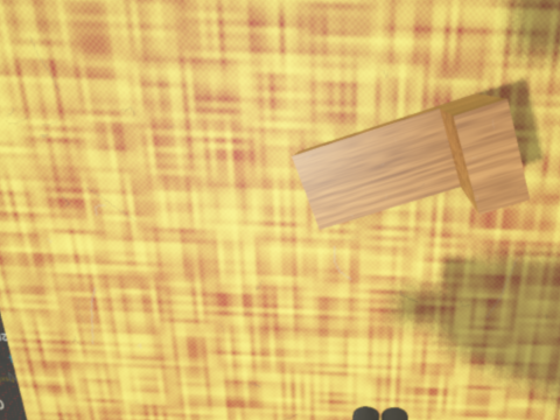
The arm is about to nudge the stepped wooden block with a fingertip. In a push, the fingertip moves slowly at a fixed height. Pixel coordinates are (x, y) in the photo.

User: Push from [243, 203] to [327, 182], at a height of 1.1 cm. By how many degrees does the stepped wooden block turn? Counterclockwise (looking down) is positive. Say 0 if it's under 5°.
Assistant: 0
